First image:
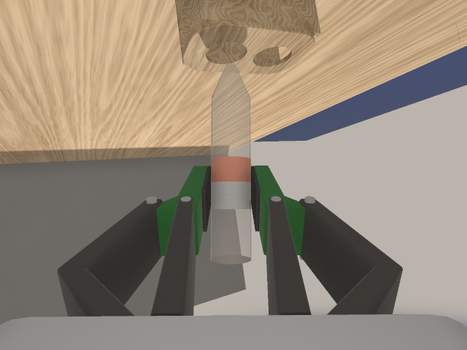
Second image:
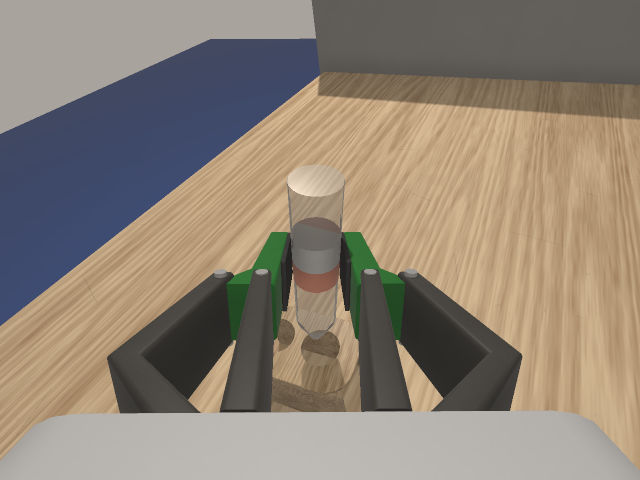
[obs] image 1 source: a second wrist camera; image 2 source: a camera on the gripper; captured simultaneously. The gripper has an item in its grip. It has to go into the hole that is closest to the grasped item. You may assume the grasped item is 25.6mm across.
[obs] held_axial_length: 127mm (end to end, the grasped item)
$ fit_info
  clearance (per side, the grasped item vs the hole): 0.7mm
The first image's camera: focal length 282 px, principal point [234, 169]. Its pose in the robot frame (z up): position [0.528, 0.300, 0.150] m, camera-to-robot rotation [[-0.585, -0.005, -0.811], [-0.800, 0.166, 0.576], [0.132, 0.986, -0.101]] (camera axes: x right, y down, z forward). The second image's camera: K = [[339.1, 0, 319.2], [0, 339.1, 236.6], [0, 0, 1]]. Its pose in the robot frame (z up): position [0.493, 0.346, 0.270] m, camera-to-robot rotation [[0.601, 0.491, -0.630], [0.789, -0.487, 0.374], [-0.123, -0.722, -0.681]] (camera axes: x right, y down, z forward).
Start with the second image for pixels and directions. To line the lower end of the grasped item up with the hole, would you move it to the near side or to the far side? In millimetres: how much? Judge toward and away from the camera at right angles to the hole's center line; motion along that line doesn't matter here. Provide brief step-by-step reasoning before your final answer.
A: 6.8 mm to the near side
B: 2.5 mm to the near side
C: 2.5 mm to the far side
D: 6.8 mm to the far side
The second image: tip at [316, 335], hole at [320, 347]
The first image: tip at [230, 64], hole at [226, 53]
Let g be the gap along the axis, d the offset away from the second image's camera, and s the offset to the right in the second image
s ≈ -0.8 mm
In the second image it looks 8.2 mm out along the axis: 0.49 g + 0.87 d = 8.2
In the first image it looks 7.2 mm out along the axis: 0.88 g + 0.47 d + 0.08 s = 7.2
Solving: g = 4.6 mm, d = 6.8 mm
=> A
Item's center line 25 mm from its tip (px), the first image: [230, 101]
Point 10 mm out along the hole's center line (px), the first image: [228, 68]
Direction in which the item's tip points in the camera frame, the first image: [0.00, -1.00, 0.09]
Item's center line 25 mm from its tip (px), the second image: [316, 314]
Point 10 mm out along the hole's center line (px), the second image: [318, 339]
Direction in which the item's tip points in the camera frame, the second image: [-0.01, 0.74, 0.67]
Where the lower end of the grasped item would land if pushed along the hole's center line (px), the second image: [316, 338]
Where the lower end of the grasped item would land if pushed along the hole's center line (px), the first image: [230, 58]

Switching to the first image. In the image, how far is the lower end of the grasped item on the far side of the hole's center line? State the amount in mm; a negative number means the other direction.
6.6

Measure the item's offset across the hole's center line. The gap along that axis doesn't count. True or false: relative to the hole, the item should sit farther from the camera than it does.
False

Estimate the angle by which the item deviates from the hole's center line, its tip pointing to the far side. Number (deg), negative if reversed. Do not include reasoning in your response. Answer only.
0
